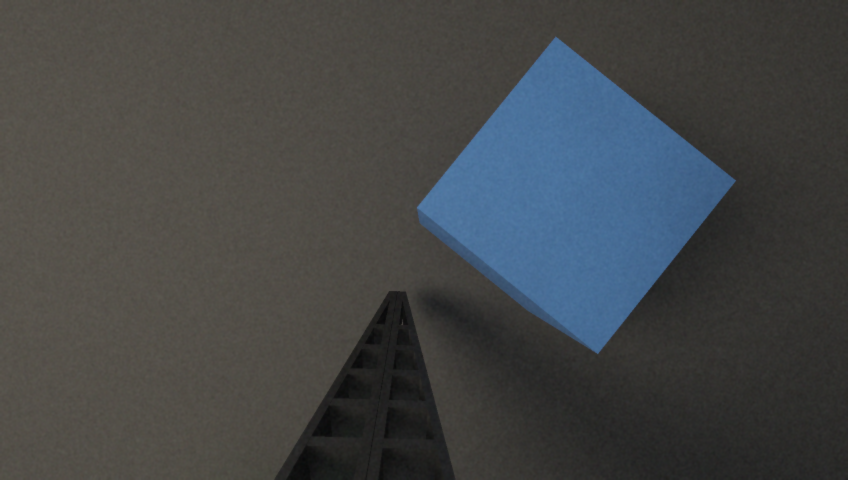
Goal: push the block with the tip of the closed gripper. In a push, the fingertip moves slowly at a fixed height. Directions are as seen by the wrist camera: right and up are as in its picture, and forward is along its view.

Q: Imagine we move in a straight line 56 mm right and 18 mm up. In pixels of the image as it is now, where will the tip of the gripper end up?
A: [535, 255]

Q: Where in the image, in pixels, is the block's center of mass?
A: [538, 207]

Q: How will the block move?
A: It slides, and turns counterclockwise by about 25° (seen from above).

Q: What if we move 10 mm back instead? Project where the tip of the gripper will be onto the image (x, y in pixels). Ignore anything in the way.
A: [395, 304]

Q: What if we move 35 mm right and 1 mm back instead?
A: [484, 299]

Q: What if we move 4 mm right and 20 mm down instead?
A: [406, 349]
